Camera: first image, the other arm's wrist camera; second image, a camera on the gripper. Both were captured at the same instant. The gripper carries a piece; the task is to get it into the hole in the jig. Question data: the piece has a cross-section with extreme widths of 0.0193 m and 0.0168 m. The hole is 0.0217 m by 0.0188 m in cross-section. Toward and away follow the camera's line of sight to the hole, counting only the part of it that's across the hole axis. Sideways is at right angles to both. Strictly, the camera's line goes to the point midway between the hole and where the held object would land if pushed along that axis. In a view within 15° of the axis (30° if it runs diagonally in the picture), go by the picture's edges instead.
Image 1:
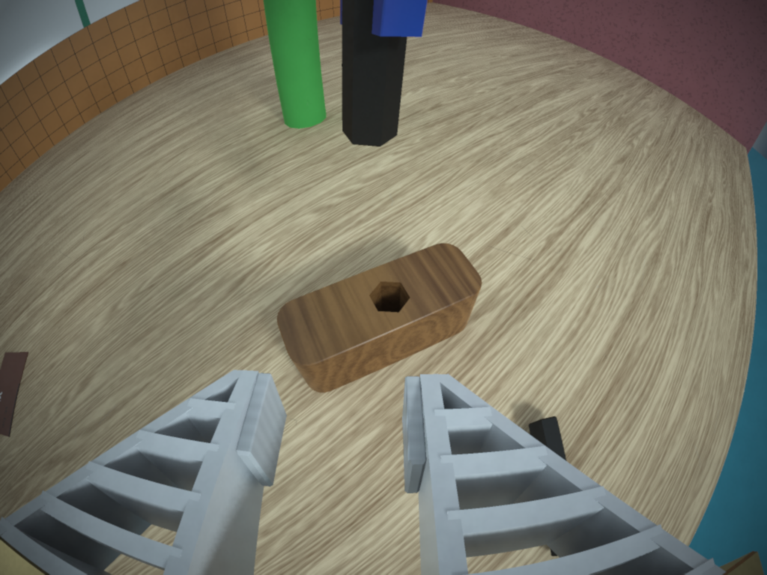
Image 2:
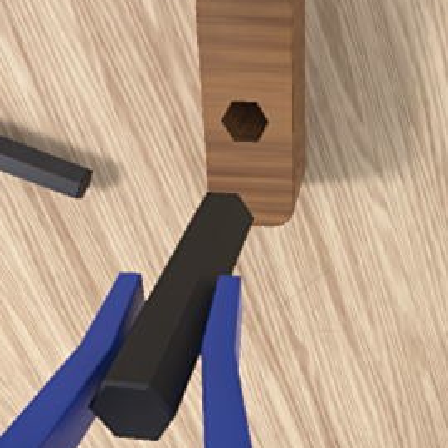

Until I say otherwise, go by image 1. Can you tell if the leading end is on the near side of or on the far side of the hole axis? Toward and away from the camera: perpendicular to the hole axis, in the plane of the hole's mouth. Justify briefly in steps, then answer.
Image 1: leading end at (369, 134), hole at (389, 296)
Image 2: leading end at (224, 214), hole at (245, 121)
Let g be the gap along the axis, d the offset away from image 1's camera, and s the offset to the right in image 1
s ≈ -6.6 mm
In image 1 it looks 56.6 mm out along the axis: 0.54 g + 0.84 d + 0.03 s = 56.6
In image 2 it looks 9.0 mm across the axis (right is positive): 0.99 d + 0.11 s = 9.0
Solving: g = 89.9 mm, d = 9.8 mm
=> far side
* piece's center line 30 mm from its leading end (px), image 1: (373, 55)
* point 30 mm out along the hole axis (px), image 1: (389, 260)
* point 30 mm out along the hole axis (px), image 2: (230, 147)
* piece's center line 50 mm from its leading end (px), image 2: (175, 319)
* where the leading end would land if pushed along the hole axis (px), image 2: (271, 118)
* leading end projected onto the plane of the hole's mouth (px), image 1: (376, 281)
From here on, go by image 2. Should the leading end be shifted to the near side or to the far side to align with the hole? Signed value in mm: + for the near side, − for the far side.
-7.2
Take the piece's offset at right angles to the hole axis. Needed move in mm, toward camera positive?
-7.2 mm
